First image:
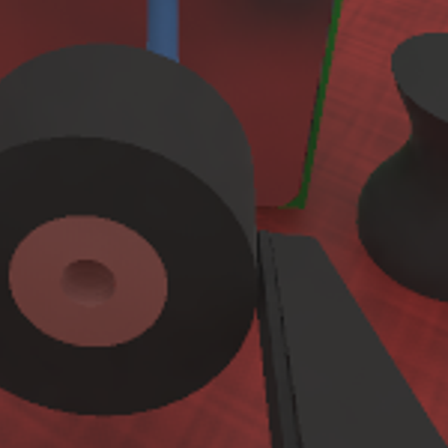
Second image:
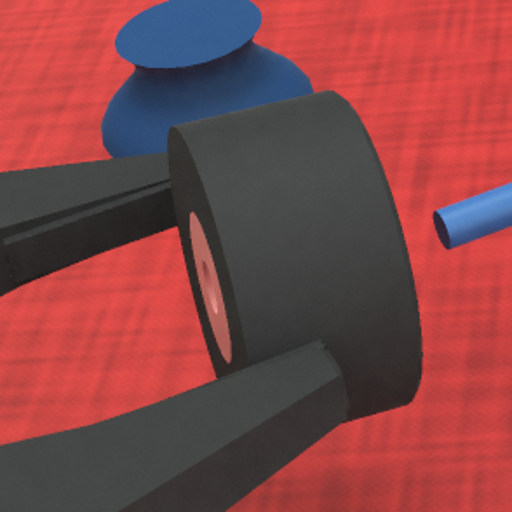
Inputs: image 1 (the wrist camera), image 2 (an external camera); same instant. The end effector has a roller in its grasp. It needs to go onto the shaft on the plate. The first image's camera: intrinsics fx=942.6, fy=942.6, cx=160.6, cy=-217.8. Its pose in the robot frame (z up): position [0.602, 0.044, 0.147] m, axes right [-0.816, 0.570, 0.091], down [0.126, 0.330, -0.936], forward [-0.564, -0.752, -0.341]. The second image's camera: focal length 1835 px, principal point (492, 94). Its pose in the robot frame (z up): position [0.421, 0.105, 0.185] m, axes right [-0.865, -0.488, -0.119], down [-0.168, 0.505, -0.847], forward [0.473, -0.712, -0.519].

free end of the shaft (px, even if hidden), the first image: (162, 116)
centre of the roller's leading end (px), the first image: (108, 168)
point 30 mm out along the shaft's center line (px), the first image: (161, 289)
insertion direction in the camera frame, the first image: [0.00, -0.34, 0.94]
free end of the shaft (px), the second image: (441, 230)
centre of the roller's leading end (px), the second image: (370, 245)
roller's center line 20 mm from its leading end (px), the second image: (215, 285)
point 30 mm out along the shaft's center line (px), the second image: (211, 316)
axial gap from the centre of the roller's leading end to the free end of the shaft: 7.2 mm
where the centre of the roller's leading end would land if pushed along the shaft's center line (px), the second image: (422, 226)
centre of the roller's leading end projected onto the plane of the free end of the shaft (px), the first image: (111, 133)
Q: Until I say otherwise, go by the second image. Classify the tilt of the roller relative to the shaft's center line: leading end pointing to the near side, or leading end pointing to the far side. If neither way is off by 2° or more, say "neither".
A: neither
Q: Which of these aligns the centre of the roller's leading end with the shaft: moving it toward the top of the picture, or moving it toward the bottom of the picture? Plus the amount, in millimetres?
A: down, 1.3 mm
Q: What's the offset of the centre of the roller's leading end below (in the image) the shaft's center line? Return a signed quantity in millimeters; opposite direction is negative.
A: -1.3
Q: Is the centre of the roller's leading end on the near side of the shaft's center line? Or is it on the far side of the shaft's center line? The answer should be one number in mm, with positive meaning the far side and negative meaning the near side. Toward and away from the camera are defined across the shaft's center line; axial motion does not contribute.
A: 8.0
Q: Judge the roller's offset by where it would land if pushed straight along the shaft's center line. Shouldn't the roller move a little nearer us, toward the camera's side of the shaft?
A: Yes
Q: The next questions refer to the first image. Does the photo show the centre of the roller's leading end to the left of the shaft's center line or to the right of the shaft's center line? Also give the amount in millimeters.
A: left, 7.4 mm
